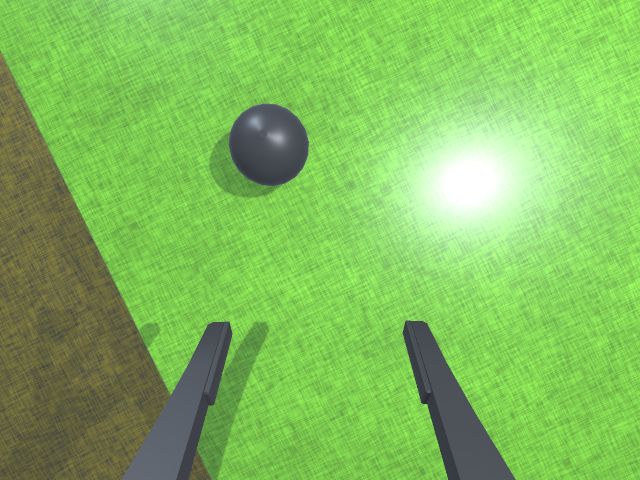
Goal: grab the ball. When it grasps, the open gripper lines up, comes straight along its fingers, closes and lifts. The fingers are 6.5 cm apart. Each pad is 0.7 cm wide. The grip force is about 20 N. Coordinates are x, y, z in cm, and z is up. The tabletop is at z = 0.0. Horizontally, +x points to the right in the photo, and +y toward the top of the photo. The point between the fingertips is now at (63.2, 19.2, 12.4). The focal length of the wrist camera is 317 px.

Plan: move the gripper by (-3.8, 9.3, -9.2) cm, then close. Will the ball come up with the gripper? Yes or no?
Yes
